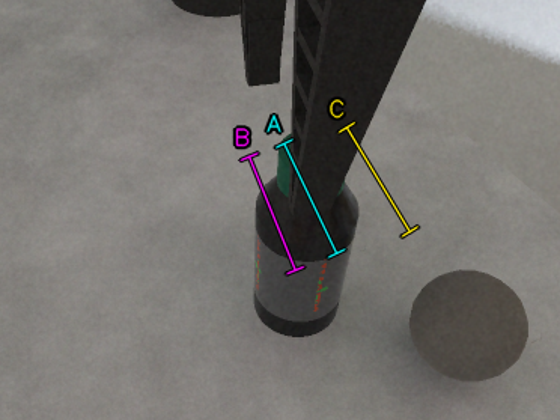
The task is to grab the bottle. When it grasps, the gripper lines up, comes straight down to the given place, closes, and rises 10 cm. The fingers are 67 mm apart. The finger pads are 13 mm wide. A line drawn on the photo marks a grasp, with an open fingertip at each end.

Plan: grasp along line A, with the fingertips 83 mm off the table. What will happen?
It's held firmly, and lifts cleanly.
